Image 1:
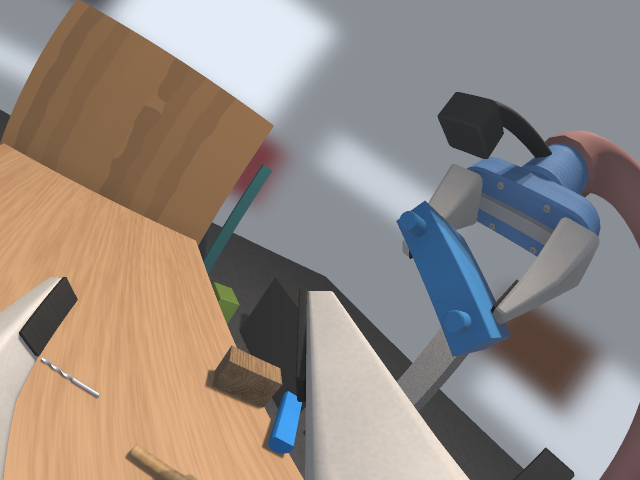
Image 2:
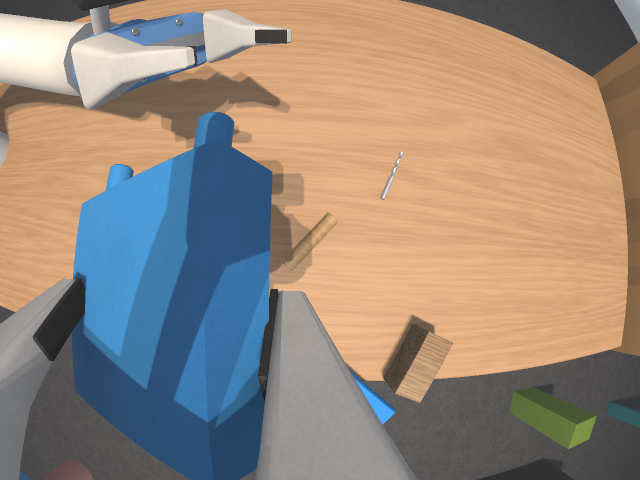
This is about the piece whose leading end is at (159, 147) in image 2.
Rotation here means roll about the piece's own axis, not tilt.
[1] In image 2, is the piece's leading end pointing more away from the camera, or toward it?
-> away
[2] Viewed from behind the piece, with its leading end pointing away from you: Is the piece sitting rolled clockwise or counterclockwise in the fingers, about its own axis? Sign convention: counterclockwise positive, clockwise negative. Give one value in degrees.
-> 28
